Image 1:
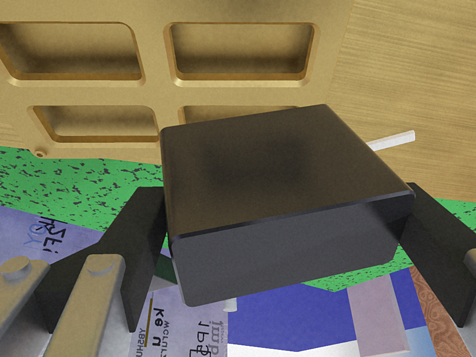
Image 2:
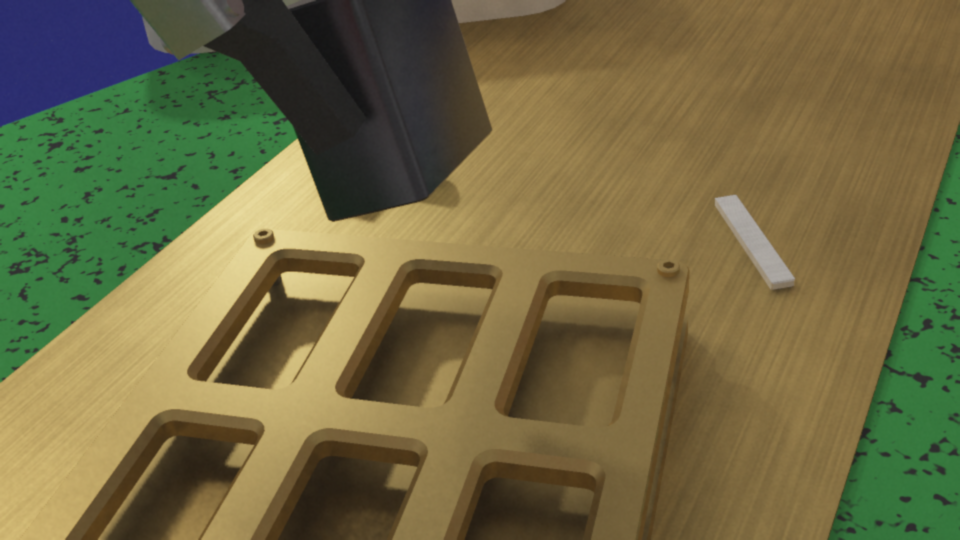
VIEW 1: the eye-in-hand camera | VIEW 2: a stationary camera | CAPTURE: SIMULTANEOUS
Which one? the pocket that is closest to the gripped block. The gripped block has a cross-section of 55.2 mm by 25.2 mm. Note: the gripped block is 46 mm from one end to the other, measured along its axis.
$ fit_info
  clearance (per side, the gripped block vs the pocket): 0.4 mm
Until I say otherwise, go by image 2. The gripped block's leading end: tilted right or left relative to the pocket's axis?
right
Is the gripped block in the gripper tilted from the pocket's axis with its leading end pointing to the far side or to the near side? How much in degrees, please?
near side, 18°
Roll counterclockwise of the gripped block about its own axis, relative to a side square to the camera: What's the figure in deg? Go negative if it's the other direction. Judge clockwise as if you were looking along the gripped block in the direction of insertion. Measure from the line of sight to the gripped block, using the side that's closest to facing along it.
-24
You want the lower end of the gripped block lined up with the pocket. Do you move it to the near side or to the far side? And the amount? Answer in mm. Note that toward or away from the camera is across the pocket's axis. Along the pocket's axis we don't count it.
near side, 0.2 mm
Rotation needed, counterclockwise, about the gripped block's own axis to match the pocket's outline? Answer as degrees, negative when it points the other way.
-1
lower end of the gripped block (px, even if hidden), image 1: (248, 148)
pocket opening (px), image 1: (241, 57)
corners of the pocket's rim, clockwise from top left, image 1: (166, 27), (317, 27), (305, 83), (176, 83)
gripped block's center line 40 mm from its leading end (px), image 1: (288, 234)
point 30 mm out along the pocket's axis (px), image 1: (243, 109)
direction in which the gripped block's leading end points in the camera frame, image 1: [-0.22, -0.59, 0.78]
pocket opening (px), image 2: (423, 326)
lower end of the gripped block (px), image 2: (416, 173)
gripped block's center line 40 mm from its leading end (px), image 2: (360, 9)
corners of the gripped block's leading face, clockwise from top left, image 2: (328, 223), (409, 151), (493, 130), (425, 200)
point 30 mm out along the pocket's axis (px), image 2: (409, 230)
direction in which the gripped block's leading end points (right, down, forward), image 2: [0.30, 0.90, 0.30]
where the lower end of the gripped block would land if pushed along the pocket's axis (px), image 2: (437, 324)
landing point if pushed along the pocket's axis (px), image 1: (245, 64)
